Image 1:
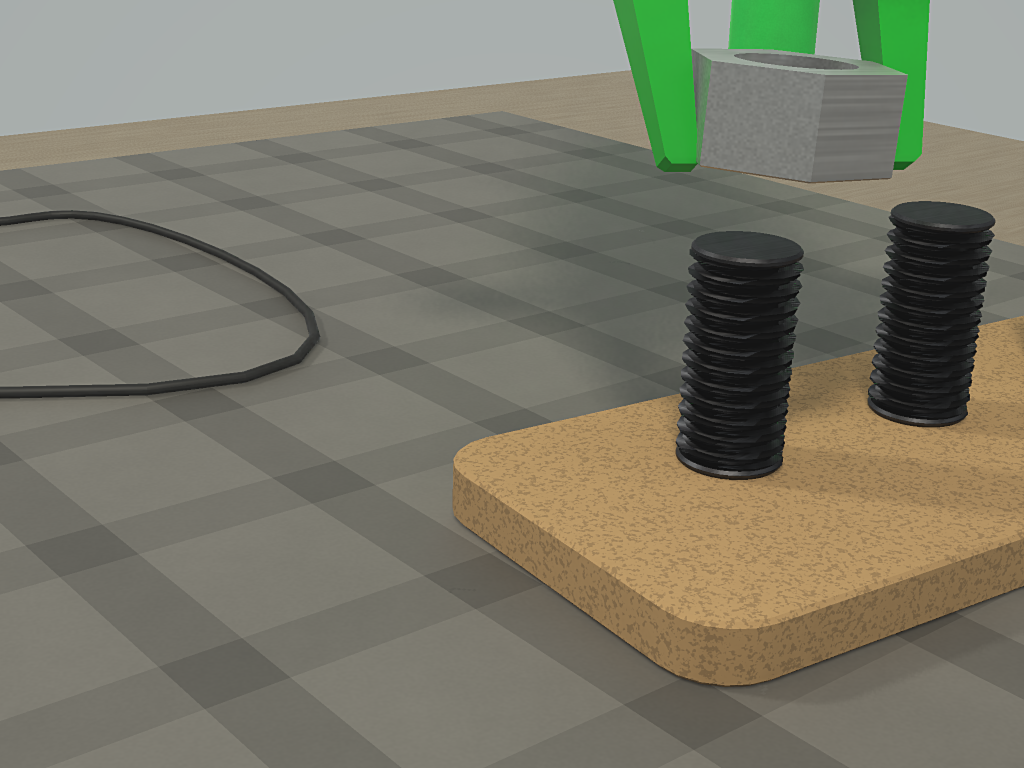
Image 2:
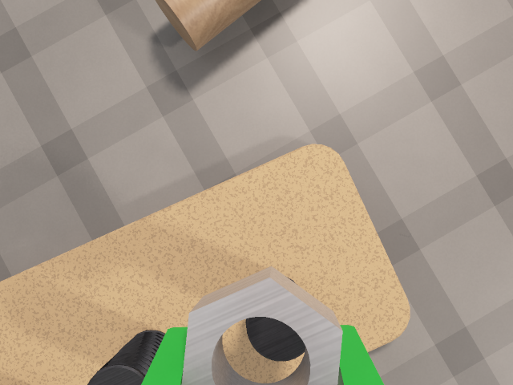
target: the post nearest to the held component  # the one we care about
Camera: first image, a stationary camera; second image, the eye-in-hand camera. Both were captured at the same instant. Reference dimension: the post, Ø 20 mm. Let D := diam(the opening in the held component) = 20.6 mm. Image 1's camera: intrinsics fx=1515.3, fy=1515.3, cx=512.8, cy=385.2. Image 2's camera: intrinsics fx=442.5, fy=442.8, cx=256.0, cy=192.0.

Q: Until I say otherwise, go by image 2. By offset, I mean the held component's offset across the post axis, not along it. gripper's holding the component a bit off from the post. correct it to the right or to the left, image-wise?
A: to the right

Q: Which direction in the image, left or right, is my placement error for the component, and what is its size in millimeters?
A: Left, 5 mm

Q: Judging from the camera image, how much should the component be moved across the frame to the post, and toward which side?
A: 5 mm toward the right

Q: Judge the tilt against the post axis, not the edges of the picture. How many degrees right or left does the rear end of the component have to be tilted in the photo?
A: 3° right.

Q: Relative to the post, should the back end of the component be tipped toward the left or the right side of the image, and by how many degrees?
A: Toward the right side, 3 degrees

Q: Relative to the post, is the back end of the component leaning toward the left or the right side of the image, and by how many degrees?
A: Toward the left side, 3 degrees

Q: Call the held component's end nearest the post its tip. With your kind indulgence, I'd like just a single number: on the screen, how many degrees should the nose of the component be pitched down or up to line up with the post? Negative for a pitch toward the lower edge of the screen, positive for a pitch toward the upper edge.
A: -2°

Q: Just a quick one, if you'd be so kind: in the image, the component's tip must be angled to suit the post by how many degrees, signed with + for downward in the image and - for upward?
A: +2°
